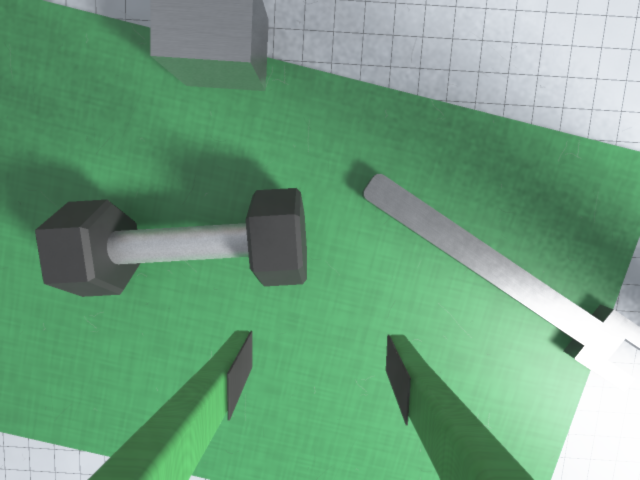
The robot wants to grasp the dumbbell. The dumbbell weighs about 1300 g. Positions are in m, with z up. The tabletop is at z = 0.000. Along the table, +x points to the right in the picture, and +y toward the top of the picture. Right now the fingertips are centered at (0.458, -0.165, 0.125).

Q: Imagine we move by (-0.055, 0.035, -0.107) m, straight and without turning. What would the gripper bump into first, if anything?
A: The dumbbell
